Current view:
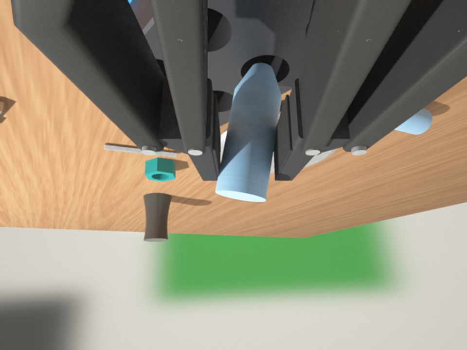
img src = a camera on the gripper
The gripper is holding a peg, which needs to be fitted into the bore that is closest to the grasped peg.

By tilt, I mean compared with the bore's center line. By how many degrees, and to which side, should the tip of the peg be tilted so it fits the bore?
10° to the left

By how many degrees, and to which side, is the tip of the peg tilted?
10° to the right

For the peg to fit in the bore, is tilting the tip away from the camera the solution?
Yes

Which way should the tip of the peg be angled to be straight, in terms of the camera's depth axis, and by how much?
Away from the camera, 4°

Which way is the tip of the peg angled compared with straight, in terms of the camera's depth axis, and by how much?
Toward the camera, 4°

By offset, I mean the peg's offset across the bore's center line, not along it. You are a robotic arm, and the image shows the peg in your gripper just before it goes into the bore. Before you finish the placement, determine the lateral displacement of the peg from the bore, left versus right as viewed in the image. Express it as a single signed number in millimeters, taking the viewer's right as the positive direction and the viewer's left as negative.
-1.4 mm

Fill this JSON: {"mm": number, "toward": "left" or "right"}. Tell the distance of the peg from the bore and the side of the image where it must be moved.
{"mm": 1.4, "toward": "right"}

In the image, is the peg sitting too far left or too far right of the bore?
Left

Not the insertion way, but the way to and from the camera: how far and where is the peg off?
3.4 mm too close to the camera
